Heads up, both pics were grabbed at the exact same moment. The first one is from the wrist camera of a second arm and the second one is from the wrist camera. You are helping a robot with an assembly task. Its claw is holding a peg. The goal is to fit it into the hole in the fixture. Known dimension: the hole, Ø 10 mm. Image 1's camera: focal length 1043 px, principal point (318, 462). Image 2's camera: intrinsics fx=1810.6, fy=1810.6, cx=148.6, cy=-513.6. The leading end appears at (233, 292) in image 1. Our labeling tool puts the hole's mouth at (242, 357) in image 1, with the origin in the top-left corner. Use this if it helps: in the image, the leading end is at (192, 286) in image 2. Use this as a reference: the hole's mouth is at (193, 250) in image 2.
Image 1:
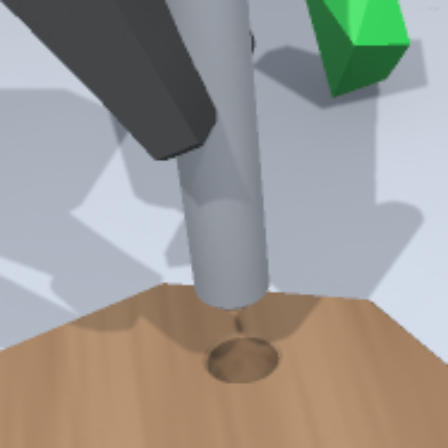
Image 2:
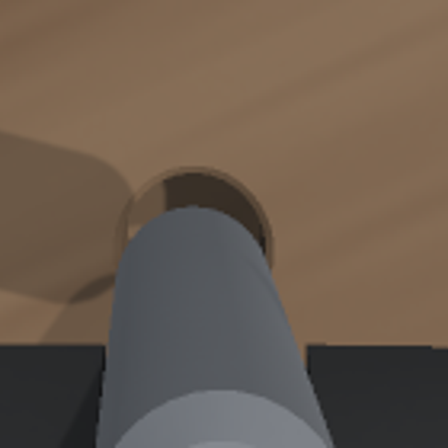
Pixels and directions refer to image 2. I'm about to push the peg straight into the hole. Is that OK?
Yes. It's lined up and straight, so push it straight in.
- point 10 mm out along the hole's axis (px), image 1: (234, 299)
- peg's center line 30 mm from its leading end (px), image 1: (209, 76)
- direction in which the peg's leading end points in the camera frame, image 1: [0.02, 0.67, 0.74]
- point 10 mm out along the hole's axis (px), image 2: (192, 281)
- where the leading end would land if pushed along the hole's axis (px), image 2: (193, 252)
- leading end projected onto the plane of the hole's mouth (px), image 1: (241, 357)
